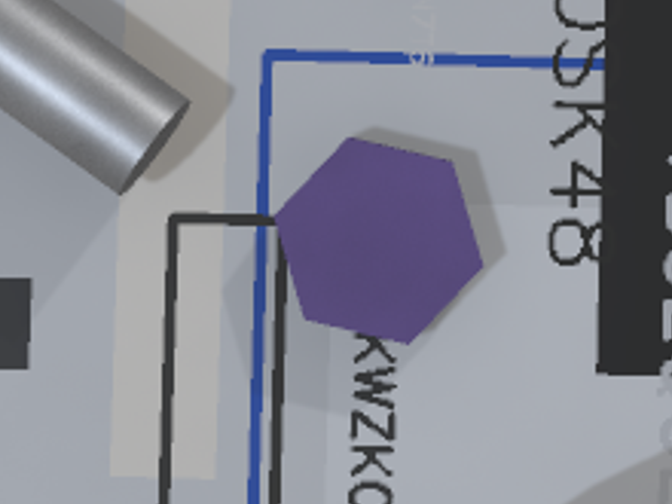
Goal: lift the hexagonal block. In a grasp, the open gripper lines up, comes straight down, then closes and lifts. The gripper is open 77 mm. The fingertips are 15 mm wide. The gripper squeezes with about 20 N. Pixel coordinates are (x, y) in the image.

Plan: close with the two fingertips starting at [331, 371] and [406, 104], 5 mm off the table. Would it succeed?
Yes.
